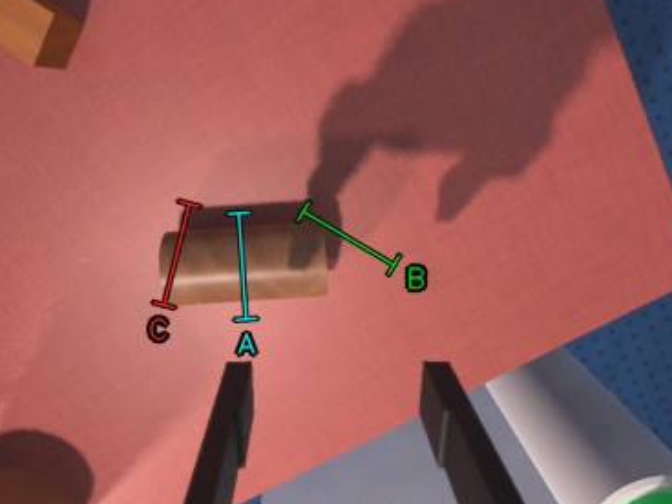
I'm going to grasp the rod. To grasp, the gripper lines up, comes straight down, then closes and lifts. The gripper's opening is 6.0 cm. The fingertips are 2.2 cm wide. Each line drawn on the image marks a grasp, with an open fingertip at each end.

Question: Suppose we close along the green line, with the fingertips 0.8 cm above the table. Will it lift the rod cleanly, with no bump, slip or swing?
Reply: No.
